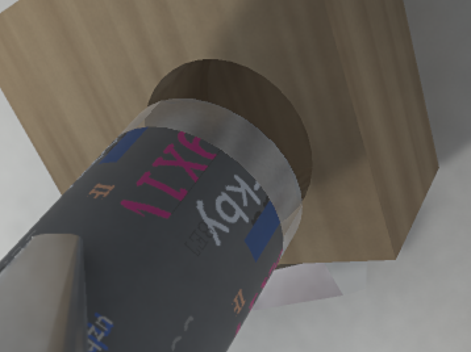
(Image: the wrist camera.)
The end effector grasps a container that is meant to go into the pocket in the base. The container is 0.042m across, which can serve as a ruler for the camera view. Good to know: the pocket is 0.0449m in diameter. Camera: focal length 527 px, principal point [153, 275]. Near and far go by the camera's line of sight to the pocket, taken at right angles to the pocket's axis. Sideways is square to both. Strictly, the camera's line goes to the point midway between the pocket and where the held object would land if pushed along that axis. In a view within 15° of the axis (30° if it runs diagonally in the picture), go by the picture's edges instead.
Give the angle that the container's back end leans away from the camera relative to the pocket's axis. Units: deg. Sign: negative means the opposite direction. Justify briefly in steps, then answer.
If it were straight, the container would be seen about 42° from end-on
It's seen about 50° from end-on
Its back end leans 50 - 42 = 8° away from the camera, so its leading end points toward the camera
Answer: 8

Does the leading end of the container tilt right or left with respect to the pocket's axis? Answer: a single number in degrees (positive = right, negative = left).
-6

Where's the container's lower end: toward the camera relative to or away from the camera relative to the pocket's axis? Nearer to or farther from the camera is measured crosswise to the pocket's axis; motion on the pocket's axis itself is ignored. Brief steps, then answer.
Leading end at [212, 179], pocket at [221, 153]
Gap along the axis ≈ 14.7 mm
Pushed straight in, it lands at [242, 149]
Its miss has a component of 18.3 px toward the camera
Scale that way ≈ 3.4 px/mm
Offset = 18.3 / 3.4 = 5.4 mm
Answer: Toward
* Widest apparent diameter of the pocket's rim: 187 px
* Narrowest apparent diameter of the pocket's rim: 149 px
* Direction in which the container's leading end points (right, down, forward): [0.52, -0.71, 0.48]
